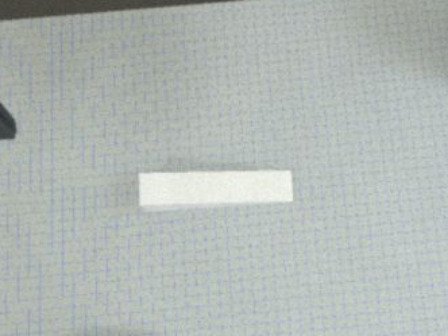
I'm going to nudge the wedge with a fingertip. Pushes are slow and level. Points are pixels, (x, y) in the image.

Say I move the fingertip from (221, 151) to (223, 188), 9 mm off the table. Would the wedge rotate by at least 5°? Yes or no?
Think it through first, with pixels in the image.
In the image, it goes mostly down.
The center of mass is at (200, 190).
The push's line passes right of the center of mass.
Pushing down, right of the center of mass, turns it clockwise.
Answer: Yes
